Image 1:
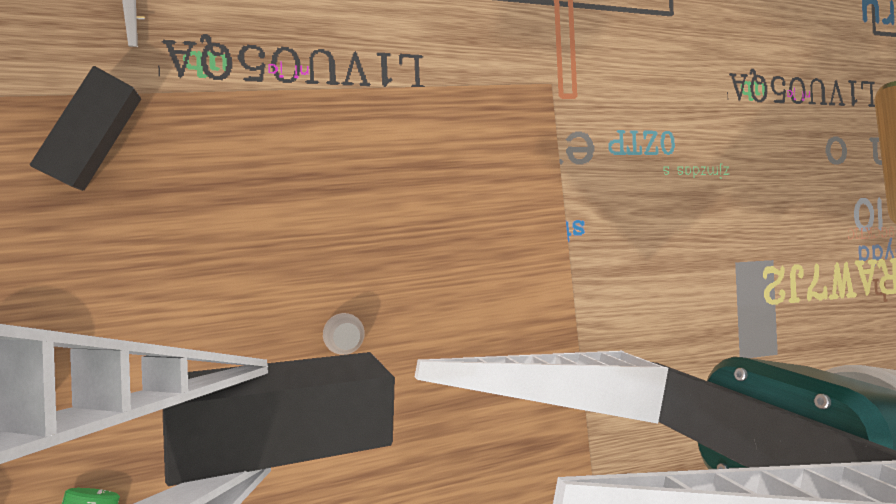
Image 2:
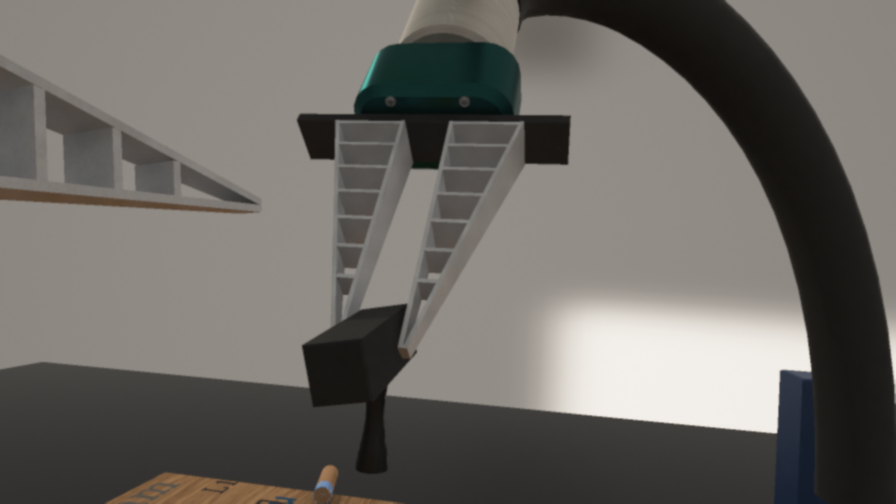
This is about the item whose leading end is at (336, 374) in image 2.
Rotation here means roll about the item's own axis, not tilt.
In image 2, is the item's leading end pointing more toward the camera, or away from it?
toward
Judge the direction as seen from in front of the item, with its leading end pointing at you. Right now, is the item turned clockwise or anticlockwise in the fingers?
anticlockwise
